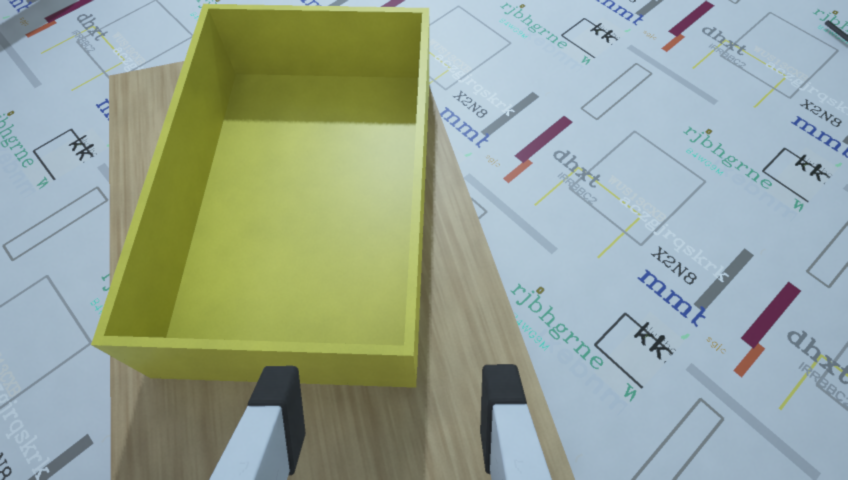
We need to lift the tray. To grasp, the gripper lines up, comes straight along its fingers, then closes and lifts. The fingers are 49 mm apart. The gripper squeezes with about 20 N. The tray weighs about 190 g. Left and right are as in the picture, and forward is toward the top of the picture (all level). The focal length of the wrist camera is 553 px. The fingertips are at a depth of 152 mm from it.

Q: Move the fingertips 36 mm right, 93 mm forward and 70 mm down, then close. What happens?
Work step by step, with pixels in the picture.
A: Open fingertips: (430, 228) and (536, 228)
Their height above the table: 44 mm
Way in: a finger hits the tray at (417, 279).
Answer: A finger hits the tray on the way in.
